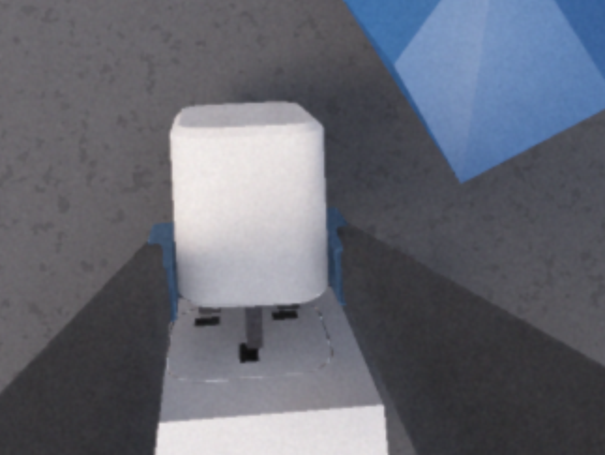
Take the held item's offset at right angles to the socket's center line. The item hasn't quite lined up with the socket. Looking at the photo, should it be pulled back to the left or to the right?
It should be pulled back to the left.

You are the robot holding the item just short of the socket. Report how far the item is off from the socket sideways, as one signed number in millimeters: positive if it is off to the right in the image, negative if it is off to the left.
+1.4 mm

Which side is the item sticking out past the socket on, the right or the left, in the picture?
right

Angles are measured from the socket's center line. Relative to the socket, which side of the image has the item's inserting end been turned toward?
Left

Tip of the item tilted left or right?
Left
